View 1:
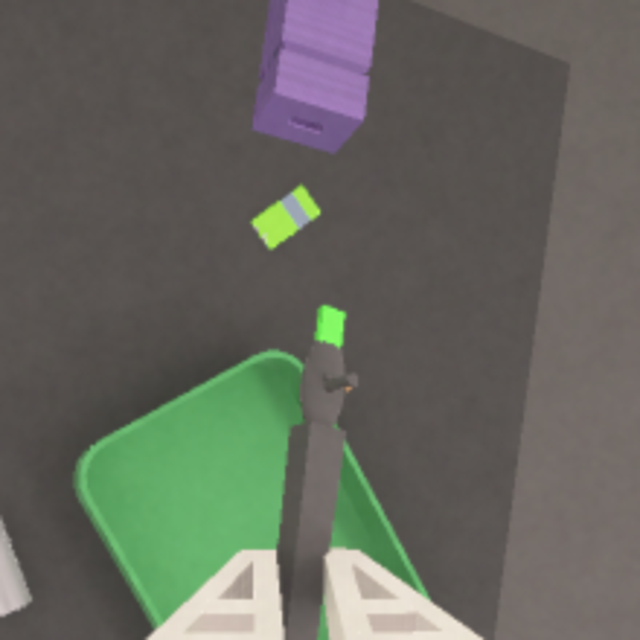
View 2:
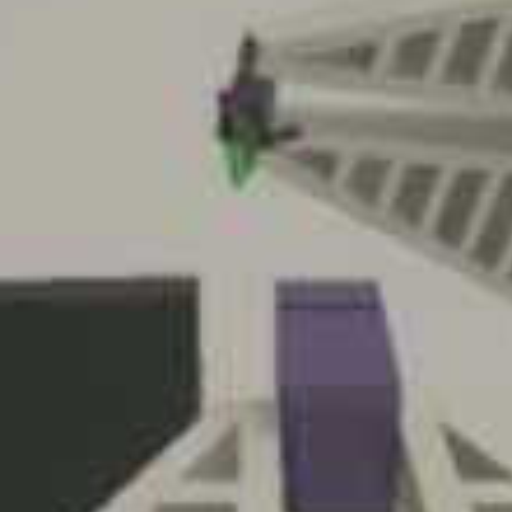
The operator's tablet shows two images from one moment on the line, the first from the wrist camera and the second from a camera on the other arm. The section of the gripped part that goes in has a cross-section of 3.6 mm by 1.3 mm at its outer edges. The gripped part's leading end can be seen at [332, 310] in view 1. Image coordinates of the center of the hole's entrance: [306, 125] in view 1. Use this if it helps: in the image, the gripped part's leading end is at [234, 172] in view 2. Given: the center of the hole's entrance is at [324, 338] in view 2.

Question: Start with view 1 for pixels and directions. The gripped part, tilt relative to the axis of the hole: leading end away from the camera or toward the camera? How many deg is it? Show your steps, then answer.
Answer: If it were straight, the gripped part would be seen about 72° from end-on
It's seen about 68° from end-on
Its rear end leans 72 - 68 = 4° toward the camera, so its leading end points away from the camera
So: Away, 4°

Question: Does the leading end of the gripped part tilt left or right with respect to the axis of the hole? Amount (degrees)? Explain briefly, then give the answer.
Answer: Leading end at [332, 310]
30 mm back along its center line: [307, 514]
If it were straight, that would be at [306, 515]
The difference has a component of 0.4 px right
At about 7.21 px/mm, that's 0.4 / 7.21 = 0.1 mm
Its rear end leans asin(0.1 / 30) = 0° that way
So: 0°

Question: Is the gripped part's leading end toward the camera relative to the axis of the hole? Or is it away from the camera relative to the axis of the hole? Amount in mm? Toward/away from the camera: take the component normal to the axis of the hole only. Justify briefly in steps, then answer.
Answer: View 1: leading end at [332, 310], hole at [306, 125]
View 2: leading end at [234, 172], hole at [324, 338]
Let g be the gap along the axis, d the offset away from view 1's camera, and s the offset to the right in view 1
s ≈ 6.8 mm
In view 1 it looks 24.2 mm out along the axis: 0.87 g + 0.49 d - 0.02 s = 24.2
In view 2 it looks -7.7 mm across the axis (right is positive): -0.9 d + 0.44 s = -7.7
Solving: g = 21.3 mm, d = 11.9 mm
So: Away, 11.9 mm
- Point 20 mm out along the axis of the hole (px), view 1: [287, 266]
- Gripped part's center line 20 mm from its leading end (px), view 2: [246, 125]
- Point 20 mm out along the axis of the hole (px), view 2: [315, 263]
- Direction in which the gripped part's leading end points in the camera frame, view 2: [-0.06, 0.32, -0.95]
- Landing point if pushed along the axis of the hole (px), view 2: [231, 239]
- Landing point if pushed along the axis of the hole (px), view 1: [349, 172]

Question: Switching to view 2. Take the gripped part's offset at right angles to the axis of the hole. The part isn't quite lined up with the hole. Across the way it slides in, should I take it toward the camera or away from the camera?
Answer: away

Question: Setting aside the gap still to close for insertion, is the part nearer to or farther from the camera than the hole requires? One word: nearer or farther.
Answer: nearer
